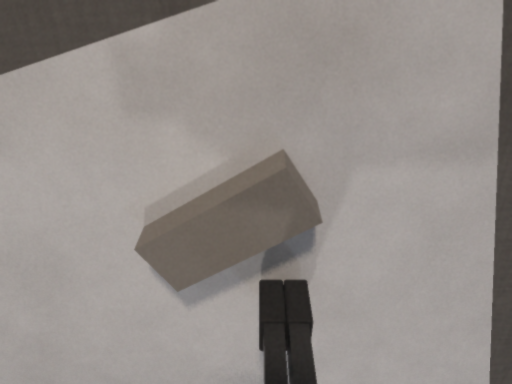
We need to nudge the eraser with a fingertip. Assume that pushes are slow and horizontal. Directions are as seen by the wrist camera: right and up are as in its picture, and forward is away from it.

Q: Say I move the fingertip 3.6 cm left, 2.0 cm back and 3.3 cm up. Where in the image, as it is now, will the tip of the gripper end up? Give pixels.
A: (176, 211)

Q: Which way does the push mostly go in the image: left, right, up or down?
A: left

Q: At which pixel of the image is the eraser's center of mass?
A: (227, 224)

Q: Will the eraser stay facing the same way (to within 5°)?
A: No
